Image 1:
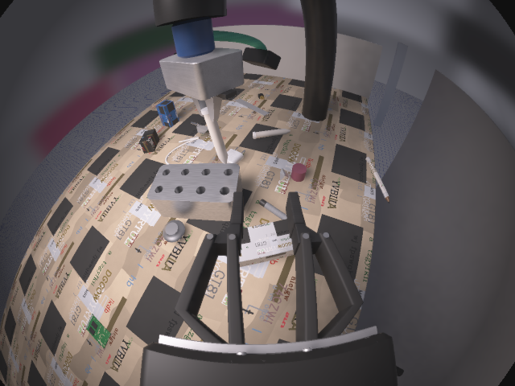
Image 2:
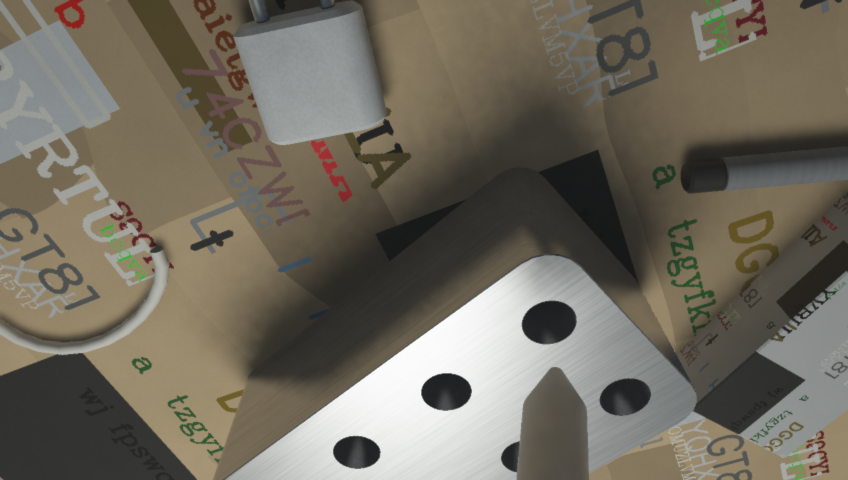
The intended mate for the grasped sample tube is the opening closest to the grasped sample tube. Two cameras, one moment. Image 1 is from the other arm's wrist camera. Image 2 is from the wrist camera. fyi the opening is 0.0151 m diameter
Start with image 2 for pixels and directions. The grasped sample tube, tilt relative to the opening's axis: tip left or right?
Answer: right
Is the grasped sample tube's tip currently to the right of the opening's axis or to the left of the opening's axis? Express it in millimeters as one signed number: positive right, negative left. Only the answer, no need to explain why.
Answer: -1.9
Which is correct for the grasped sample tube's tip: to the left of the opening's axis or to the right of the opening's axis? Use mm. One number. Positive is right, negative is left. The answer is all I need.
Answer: -1.9
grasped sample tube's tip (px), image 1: [225, 163]
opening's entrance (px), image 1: [228, 172]
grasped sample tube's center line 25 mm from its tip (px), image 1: [221, 150]
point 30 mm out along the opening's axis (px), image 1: [225, 158]
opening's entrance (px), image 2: [549, 323]
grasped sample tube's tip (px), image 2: [555, 372]
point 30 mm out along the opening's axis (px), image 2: [572, 402]
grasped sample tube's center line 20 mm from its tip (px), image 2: [553, 433]
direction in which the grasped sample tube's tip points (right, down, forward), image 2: [0.20, -0.50, 0.84]
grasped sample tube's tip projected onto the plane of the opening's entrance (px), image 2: [542, 325]
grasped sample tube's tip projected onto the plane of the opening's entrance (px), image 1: [227, 171]
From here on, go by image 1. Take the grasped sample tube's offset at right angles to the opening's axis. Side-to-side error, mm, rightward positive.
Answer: -1.6 mm
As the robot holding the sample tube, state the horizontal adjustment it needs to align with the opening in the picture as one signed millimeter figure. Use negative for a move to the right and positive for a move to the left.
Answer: -1.6 mm
